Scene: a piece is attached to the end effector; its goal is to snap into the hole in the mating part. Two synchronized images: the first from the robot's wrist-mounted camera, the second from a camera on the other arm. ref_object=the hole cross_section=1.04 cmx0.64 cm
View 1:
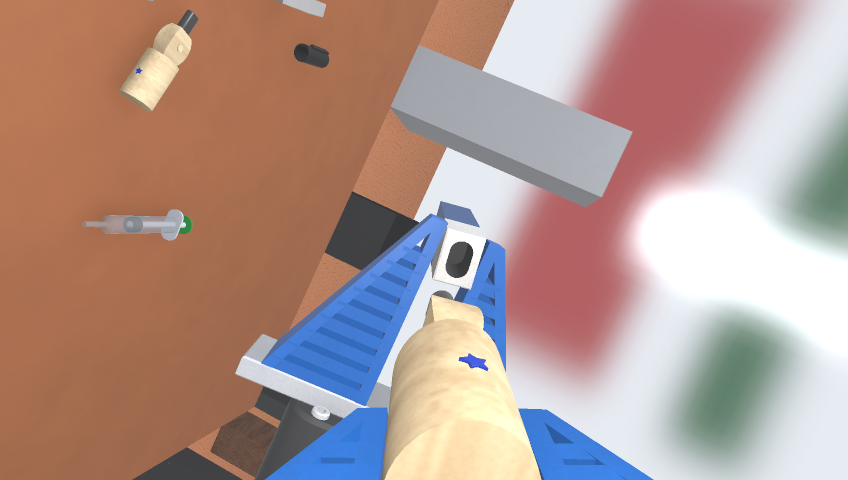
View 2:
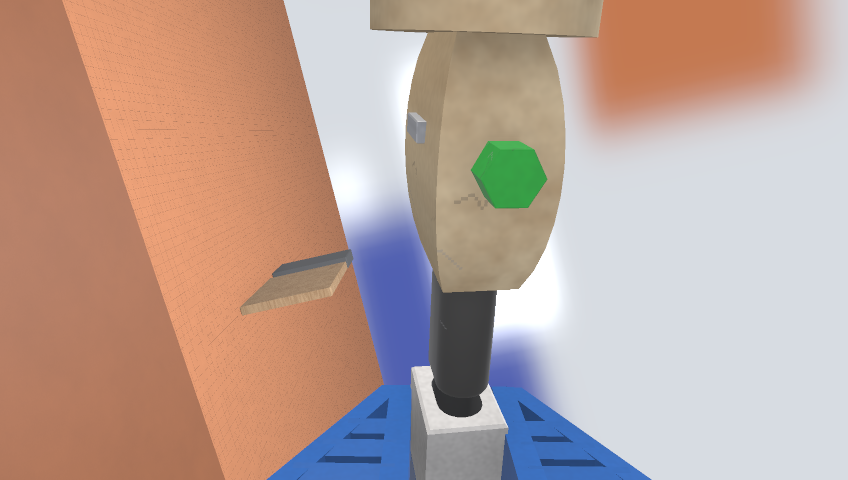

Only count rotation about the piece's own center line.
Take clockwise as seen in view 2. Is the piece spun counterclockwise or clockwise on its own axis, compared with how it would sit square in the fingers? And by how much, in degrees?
Clockwise, 15°
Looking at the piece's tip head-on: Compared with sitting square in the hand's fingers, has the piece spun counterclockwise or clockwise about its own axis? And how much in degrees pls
Counterclockwise, 15°
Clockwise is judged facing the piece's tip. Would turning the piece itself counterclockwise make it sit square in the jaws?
No
